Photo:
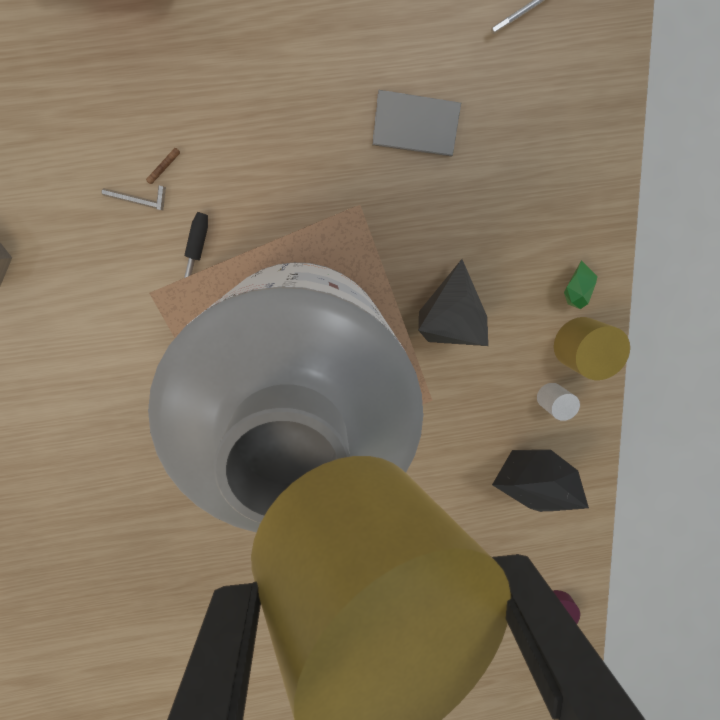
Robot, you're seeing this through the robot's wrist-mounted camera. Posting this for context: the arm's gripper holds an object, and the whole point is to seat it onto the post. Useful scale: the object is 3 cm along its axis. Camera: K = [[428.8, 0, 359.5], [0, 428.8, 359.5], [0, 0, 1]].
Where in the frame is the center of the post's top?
(283, 471)

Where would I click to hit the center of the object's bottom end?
(341, 536)

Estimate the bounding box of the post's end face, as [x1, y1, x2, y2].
[216, 411, 348, 525]

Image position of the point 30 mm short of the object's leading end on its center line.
(414, 657)

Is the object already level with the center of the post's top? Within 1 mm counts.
No

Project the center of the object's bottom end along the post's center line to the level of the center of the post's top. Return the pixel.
(338, 494)

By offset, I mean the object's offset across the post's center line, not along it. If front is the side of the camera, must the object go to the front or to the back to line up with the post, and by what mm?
To the front, 6.6 mm.

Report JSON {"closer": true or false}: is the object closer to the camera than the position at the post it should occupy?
{"closer": false}

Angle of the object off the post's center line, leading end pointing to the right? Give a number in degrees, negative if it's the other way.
-19.6

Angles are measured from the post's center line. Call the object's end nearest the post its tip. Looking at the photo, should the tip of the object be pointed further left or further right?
It should be pointed further right.

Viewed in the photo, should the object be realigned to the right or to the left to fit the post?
Left

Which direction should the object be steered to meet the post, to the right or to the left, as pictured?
It should be steered to the left.

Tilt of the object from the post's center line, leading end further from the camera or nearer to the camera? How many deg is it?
Further, 1.5 degrees
